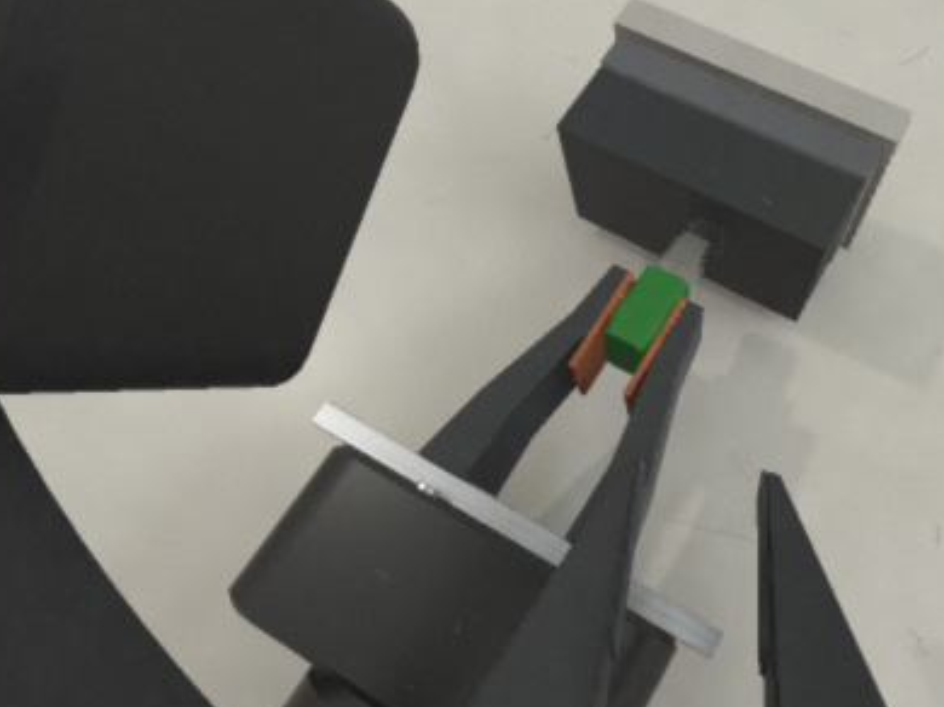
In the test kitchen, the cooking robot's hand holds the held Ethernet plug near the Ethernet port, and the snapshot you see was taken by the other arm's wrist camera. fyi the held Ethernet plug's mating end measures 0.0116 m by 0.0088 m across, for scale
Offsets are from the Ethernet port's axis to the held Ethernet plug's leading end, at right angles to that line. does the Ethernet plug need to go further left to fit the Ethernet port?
no
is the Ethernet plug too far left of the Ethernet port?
yes
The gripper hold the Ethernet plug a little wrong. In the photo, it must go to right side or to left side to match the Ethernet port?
Right side
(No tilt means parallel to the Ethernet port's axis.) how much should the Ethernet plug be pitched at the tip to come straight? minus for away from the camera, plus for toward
+8°
